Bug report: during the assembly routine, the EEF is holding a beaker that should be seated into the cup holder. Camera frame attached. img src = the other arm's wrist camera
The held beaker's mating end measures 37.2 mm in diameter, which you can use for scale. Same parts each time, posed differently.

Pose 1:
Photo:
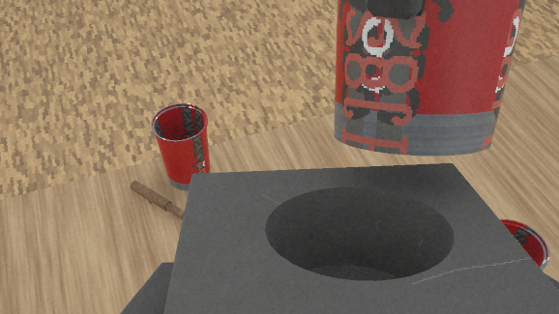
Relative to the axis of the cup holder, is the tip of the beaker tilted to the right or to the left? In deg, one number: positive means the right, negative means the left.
-0.1

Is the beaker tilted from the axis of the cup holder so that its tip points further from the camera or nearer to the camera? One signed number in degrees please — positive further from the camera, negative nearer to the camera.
-8.7

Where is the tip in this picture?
[409, 137]

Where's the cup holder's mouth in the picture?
[356, 227]

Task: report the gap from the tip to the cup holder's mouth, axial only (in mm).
10.7 mm

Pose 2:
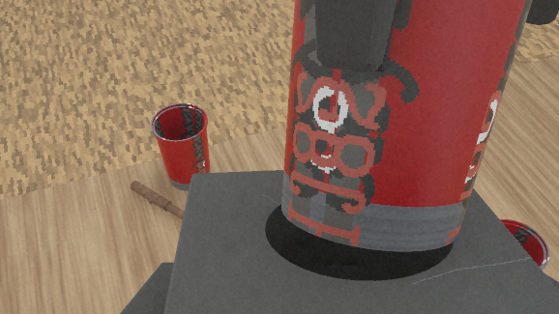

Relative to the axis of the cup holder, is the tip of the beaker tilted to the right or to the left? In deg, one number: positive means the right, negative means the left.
-4.7

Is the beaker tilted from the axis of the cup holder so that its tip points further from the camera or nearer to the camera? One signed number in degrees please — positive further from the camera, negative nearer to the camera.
-9.5

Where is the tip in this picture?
[367, 215]

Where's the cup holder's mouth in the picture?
[356, 227]

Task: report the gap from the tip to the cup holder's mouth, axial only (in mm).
3.6 mm
